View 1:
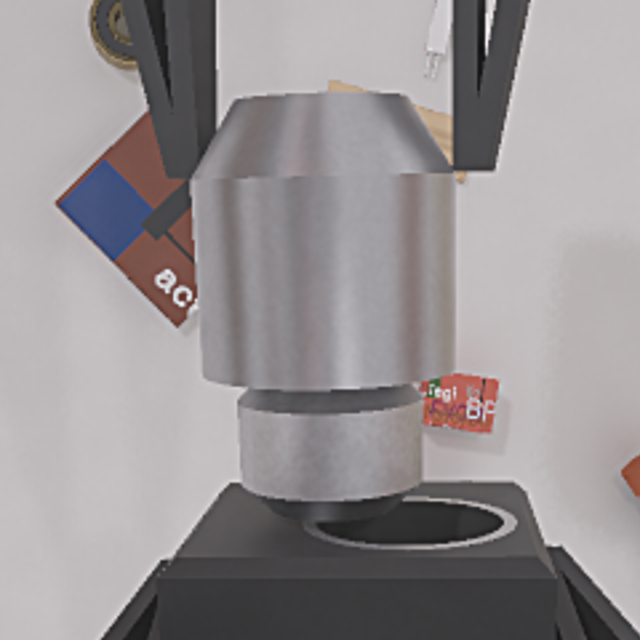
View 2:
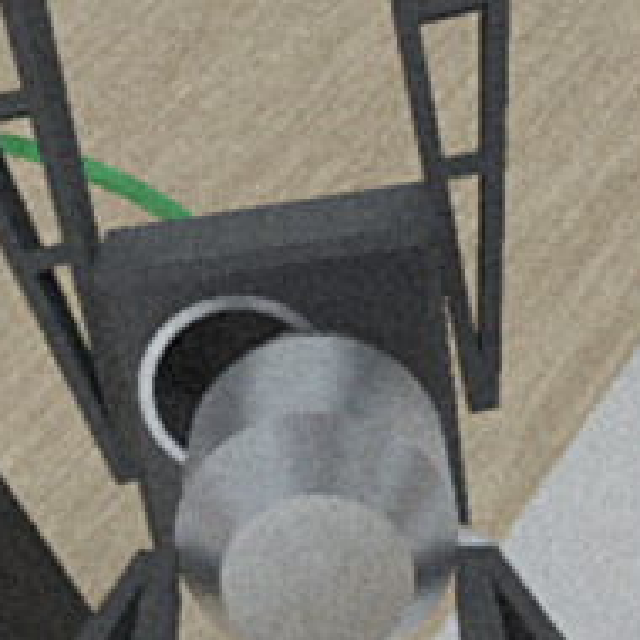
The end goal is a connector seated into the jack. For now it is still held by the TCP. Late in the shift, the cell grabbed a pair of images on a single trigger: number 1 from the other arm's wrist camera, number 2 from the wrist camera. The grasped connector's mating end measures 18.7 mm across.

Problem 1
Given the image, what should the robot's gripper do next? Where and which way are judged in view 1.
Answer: Move the connector 7.8 mm right and 2.3 mm towards the camera. Then slide it straight in.
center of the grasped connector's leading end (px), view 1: [333, 505]
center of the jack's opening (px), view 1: [409, 521]
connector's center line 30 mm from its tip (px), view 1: [324, 203]
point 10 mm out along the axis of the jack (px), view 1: [408, 424]
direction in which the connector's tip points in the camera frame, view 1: [0.03, 0.95, 0.30]
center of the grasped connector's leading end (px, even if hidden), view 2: [314, 402]
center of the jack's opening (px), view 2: [239, 391]
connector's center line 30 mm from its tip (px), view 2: [316, 530]
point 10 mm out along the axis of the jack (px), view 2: [236, 430]
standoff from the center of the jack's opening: 1.3 mm
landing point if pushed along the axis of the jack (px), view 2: [314, 397]
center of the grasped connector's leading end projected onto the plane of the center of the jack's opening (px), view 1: [333, 517]
